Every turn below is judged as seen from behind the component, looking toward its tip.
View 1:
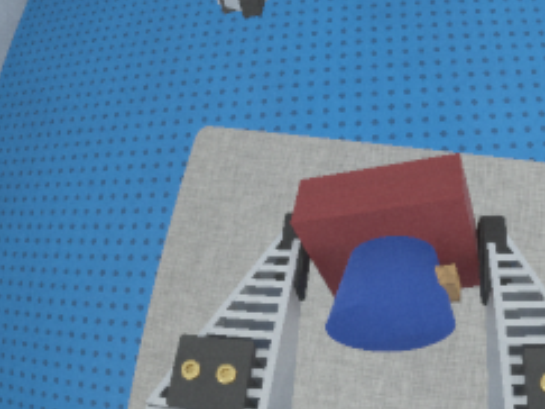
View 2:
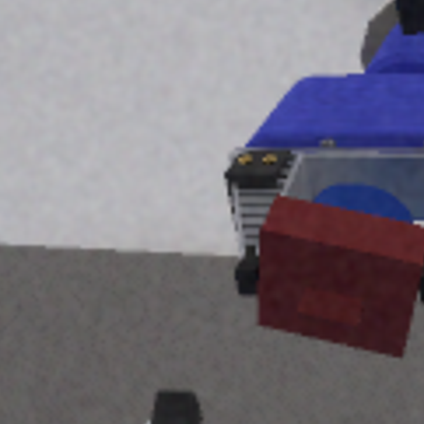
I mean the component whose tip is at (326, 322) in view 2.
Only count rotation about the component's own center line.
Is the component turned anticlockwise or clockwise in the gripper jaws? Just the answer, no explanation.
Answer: anticlockwise
